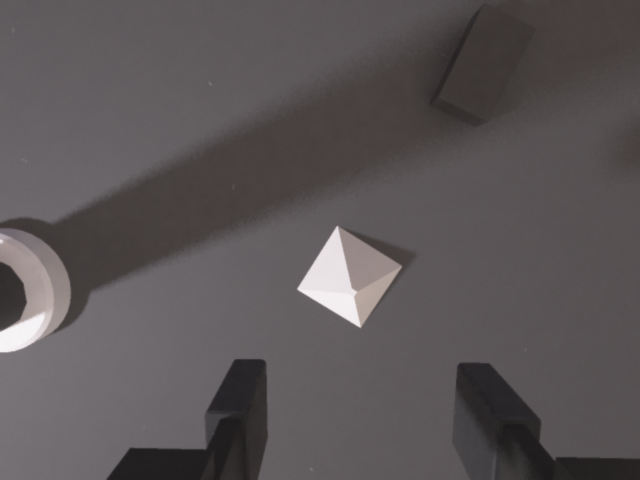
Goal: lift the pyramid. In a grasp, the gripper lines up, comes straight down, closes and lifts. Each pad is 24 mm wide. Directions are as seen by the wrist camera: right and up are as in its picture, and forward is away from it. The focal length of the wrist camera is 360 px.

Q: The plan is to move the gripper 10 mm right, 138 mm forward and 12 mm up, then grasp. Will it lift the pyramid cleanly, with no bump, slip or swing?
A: No.
